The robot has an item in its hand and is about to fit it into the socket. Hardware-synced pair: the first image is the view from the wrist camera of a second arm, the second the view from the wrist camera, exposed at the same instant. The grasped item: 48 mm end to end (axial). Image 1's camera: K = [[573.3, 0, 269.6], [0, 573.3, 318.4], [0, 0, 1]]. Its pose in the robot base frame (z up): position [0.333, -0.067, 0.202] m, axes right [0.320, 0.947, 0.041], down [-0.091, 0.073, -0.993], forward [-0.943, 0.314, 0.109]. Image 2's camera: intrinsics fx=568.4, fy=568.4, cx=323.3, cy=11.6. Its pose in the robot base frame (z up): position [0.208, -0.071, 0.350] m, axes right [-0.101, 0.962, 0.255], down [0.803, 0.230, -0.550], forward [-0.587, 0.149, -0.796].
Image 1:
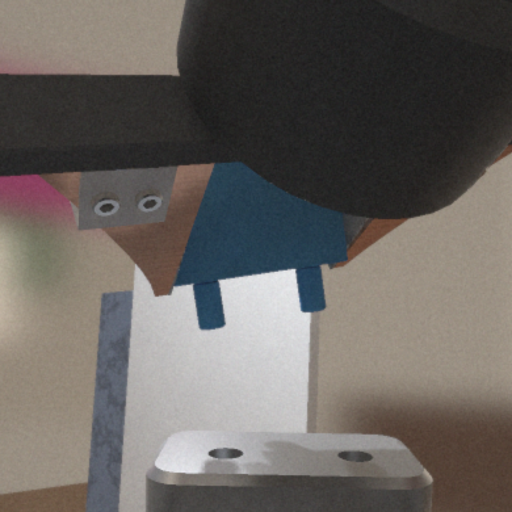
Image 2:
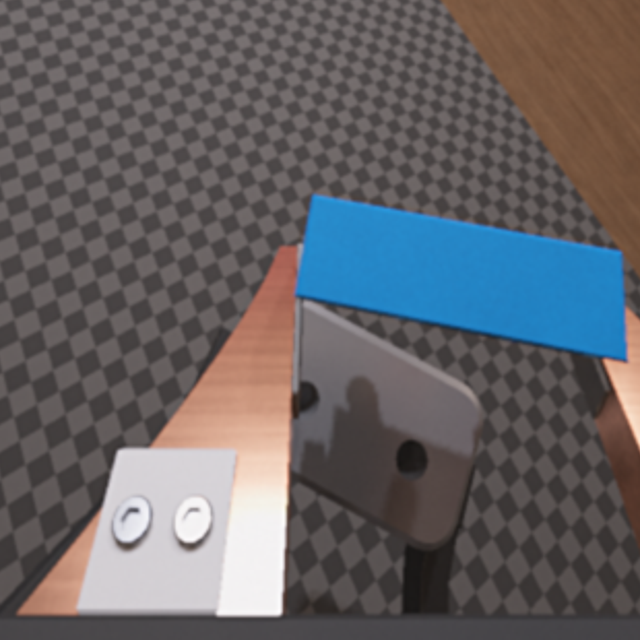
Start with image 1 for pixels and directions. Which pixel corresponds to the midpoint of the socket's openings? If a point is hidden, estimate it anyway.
x=290, y=454
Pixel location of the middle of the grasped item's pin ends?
x=264, y=319
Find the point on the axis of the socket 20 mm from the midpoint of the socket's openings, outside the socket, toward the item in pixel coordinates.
x=293, y=368
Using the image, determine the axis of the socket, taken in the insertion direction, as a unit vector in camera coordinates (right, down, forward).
[-0.03, 1.00, 0.08]
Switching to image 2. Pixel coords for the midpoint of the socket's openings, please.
x=357, y=429
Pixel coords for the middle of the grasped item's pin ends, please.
x=415, y=285
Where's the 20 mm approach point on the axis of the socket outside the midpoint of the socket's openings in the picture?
x=377, y=451
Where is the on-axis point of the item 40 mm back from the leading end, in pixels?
x=450, y=276
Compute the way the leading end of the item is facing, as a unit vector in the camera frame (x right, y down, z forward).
[0.00, 0.46, 0.89]
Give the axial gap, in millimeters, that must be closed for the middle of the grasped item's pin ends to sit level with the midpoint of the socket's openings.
28.4 mm
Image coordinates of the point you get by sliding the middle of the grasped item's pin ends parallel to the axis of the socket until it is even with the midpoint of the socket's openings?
x=383, y=284
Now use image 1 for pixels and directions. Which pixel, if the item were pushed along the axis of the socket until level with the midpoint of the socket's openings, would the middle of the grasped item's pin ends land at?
x=261, y=418
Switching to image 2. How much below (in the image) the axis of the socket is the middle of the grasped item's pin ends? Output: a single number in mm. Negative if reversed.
-32.0
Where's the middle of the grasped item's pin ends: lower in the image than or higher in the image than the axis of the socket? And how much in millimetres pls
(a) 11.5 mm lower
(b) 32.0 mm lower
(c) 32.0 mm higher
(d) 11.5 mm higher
c
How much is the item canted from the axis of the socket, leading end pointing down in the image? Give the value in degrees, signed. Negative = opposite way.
+3
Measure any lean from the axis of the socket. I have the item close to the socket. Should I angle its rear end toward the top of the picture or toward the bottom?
Bottom
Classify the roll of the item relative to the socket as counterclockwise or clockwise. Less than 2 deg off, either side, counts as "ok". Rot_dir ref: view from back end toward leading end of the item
counterclockwise
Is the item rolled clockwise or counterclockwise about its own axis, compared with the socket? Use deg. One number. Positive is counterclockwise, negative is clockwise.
+15
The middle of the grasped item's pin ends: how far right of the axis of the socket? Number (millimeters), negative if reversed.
+8.0
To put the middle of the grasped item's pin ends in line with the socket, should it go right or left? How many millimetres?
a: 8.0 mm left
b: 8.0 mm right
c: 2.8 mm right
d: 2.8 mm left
a
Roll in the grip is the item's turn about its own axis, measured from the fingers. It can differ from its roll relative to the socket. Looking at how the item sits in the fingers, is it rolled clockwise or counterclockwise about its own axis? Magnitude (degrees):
clockwise, 10 deg
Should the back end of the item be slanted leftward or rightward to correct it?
It should be slanted rightward.
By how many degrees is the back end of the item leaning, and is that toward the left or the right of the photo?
9°, toward the left.
